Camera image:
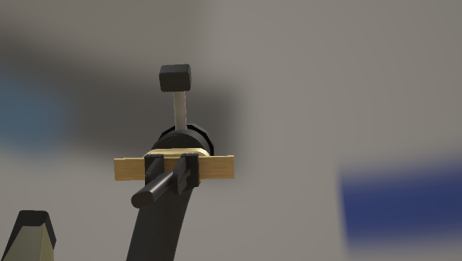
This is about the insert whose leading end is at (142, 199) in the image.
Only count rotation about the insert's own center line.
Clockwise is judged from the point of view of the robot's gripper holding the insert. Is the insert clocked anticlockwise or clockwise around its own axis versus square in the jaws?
Clockwise
